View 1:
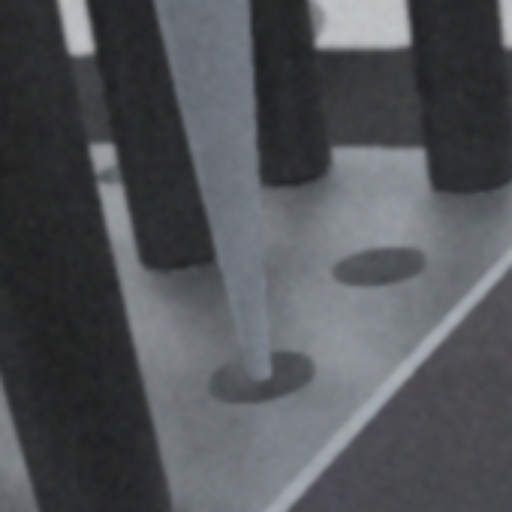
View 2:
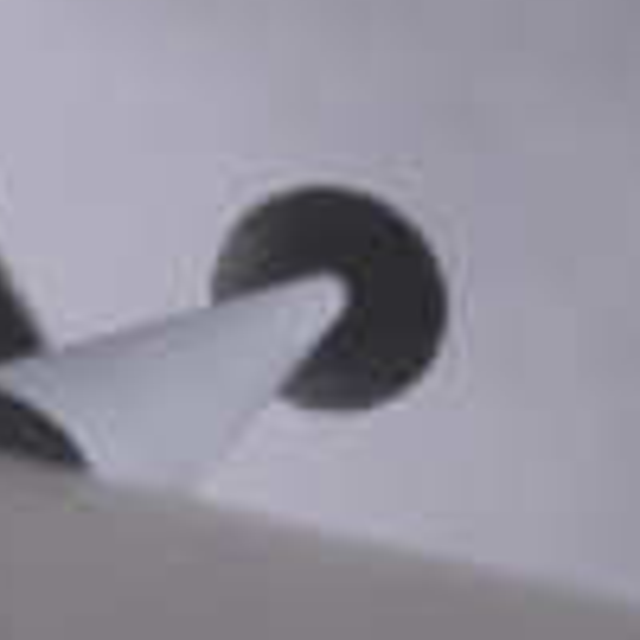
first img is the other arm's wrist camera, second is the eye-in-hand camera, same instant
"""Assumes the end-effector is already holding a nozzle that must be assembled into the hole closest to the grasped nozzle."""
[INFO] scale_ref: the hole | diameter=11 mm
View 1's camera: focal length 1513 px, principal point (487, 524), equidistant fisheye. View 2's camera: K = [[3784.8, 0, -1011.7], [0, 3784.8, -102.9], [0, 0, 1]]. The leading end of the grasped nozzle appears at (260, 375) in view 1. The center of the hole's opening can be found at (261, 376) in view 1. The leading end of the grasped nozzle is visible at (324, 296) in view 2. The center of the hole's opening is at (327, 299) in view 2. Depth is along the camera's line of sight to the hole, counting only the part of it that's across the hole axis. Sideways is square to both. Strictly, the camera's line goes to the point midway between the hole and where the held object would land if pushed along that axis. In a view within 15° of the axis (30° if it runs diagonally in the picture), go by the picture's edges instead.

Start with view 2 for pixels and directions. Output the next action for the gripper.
It's lined up and straight, so slide it straight in.
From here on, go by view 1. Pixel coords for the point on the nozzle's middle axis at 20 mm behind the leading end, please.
(229, 184)
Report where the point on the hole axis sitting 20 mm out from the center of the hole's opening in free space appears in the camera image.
(225, 187)
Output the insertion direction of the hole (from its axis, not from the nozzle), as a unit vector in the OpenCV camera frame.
[0.10, 0.83, 0.55]
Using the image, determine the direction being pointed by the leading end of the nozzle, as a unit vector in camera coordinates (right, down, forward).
[0.08, 0.84, 0.54]
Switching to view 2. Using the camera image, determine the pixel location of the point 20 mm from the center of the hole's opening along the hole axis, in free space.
(214, 362)
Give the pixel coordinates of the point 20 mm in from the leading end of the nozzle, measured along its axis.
(207, 371)
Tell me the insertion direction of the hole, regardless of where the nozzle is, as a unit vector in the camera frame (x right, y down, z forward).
[0.54, -0.05, 0.84]
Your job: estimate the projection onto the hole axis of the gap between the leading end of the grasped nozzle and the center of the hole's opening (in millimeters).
0.2
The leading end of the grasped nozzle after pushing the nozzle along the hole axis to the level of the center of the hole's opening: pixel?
(325, 295)
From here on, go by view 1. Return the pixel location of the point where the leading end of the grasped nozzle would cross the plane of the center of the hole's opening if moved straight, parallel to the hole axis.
(260, 377)
